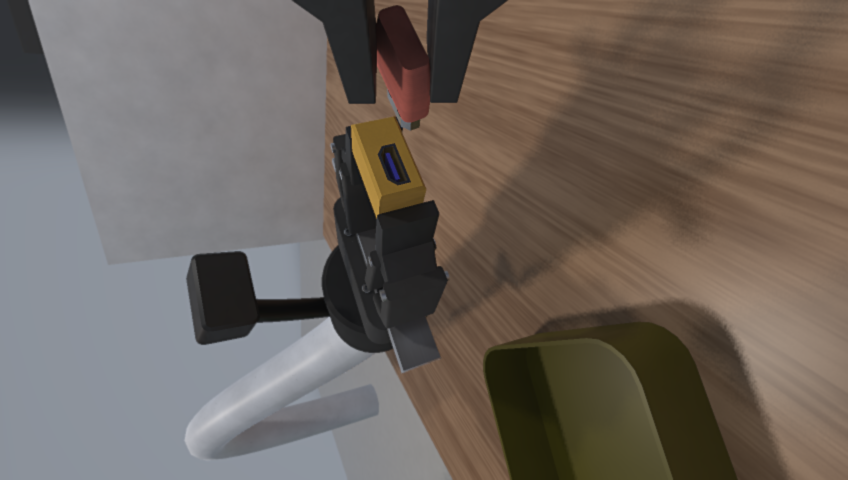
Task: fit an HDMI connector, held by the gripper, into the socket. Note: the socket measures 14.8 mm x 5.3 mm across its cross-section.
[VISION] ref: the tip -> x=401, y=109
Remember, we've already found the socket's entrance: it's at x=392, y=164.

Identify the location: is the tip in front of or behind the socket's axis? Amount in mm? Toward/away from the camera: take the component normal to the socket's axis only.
In front, 2.3 mm
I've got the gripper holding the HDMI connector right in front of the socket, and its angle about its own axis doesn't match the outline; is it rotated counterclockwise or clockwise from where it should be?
It's rotated 3° counterclockwise from where it should be.
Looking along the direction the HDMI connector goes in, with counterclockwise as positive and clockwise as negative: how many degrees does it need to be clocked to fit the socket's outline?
-3°
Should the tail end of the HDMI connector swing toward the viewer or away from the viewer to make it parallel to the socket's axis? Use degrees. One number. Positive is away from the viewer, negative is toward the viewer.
10
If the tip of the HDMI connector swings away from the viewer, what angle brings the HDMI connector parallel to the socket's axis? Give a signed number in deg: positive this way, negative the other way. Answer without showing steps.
-10
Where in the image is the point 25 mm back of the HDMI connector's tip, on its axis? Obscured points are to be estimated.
x=403, y=41
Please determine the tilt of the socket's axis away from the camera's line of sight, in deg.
36°
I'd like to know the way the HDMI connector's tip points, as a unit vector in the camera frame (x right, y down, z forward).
[-0.04, 0.27, 0.96]
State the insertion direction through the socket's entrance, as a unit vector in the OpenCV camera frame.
[-0.11, 0.43, 0.90]
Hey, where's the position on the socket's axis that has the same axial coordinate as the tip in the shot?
x=399, y=102
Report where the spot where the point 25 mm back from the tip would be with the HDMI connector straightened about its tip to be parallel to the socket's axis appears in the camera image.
x=411, y=26
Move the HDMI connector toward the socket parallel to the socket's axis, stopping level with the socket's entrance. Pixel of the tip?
x=395, y=170
